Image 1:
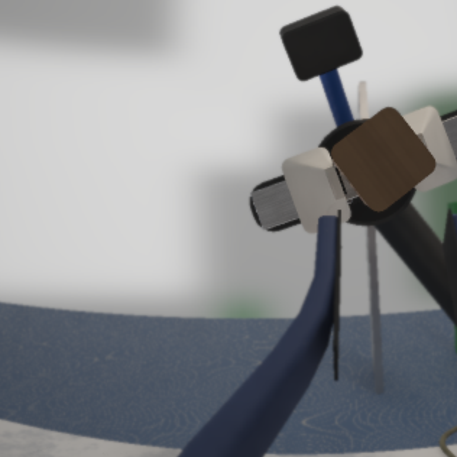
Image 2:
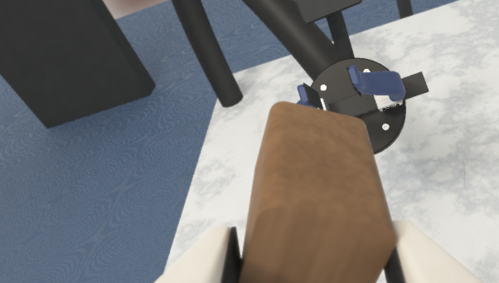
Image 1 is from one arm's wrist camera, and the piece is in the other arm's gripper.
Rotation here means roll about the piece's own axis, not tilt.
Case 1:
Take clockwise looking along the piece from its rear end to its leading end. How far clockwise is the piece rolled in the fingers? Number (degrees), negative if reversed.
17
